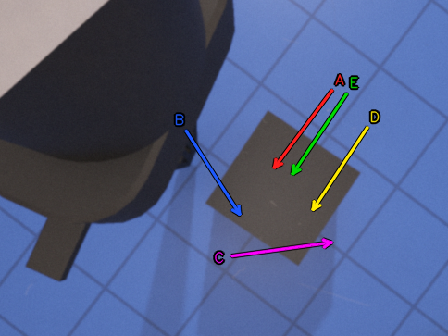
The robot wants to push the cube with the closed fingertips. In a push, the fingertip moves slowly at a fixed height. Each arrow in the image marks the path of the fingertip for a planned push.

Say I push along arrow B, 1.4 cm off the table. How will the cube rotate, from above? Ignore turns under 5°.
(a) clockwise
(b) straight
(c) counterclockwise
c
